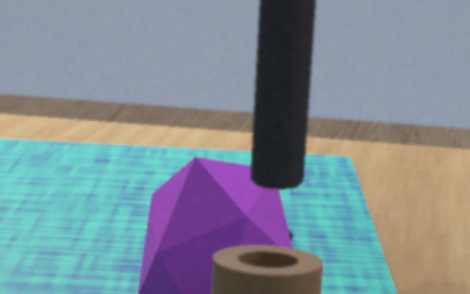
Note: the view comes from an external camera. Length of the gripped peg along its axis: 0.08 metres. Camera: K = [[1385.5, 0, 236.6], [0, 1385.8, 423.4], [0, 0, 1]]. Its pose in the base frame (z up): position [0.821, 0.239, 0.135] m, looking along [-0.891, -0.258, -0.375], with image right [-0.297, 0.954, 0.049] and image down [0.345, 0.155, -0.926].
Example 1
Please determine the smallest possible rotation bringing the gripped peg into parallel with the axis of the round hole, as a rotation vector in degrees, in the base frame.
[0, 0, 0]
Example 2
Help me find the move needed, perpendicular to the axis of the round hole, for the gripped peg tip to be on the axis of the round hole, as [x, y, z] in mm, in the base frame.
[0.0, -0.8, 0.0]
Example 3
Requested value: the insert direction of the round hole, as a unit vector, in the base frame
[0.00, 0.00, -1.00]
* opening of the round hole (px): (268, 259)
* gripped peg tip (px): (276, 184)
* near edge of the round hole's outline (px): (267, 267)
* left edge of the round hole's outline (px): (237, 257)
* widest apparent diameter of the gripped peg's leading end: 43 px
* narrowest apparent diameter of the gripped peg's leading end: 9 px
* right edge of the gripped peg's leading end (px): (298, 185)
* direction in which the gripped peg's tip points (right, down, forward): [-0.05, 0.93, 0.37]
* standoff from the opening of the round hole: 15.5 mm
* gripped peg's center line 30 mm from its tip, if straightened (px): (285, 30)
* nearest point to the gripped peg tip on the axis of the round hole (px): (272, 184)
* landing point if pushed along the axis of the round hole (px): (272, 259)
